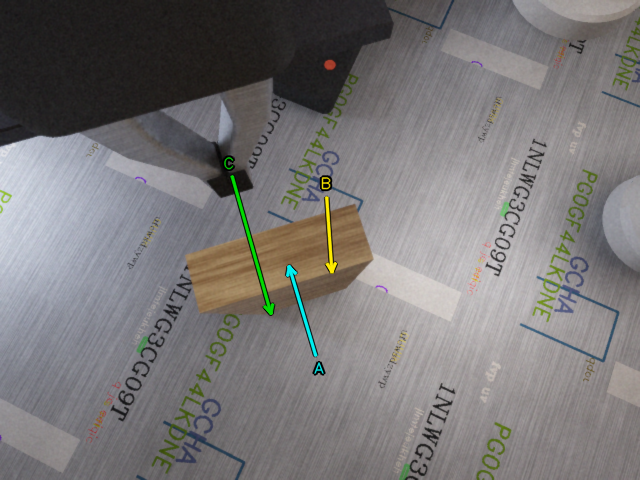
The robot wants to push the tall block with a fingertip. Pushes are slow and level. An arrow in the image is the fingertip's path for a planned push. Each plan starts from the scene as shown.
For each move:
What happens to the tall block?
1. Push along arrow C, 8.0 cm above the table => It starts to tip over.
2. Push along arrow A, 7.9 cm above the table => It starts to tip over.
